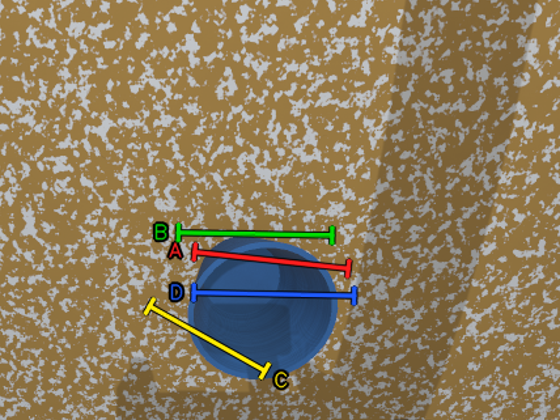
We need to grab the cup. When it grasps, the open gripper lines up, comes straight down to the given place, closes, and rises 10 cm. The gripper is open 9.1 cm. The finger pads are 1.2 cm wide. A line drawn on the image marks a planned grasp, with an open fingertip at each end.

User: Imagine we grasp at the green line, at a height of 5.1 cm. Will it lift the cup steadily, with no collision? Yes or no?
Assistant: No
